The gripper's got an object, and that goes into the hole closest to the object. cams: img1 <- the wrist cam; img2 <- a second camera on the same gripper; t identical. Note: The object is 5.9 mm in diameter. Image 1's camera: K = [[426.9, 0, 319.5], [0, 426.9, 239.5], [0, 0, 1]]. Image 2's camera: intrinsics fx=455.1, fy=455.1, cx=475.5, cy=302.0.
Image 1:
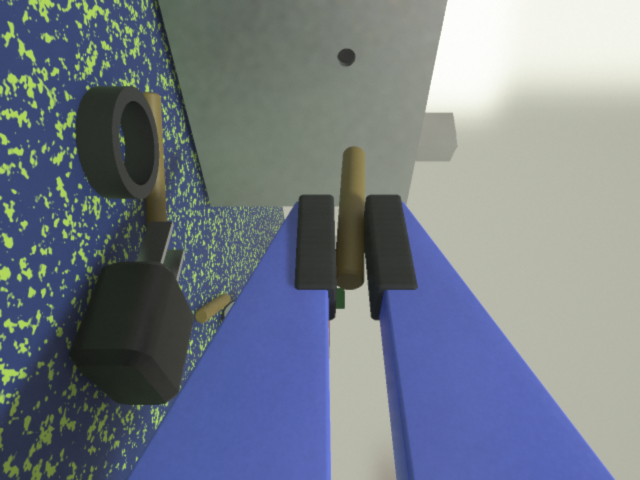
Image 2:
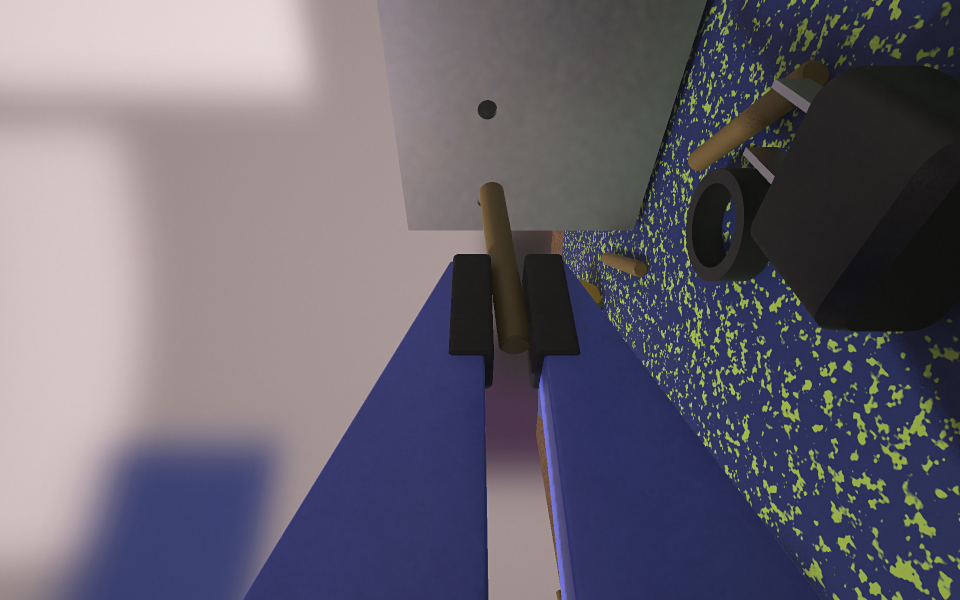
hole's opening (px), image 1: (346, 57)
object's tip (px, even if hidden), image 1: (353, 154)
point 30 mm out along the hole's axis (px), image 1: (350, 103)
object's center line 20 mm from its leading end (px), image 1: (352, 201)
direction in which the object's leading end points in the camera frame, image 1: [0.08, -0.69, 0.72]
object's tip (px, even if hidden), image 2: (491, 190)
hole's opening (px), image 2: (487, 109)
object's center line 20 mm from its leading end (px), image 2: (500, 250)
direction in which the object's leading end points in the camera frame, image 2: [-0.08, -0.78, 0.62]
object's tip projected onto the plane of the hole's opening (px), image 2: (487, 99)
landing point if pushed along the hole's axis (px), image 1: (346, 67)

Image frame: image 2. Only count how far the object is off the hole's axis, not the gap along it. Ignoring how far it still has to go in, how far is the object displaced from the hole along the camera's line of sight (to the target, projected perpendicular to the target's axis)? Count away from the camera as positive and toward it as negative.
-3 mm

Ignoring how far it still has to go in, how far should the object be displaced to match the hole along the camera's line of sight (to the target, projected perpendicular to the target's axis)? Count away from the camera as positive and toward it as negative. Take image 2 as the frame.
+3 mm

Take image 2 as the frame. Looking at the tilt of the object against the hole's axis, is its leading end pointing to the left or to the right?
left

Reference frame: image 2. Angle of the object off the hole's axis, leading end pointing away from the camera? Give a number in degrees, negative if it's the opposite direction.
-4.2

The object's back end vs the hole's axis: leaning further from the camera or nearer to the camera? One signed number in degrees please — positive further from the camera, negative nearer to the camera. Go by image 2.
4.2
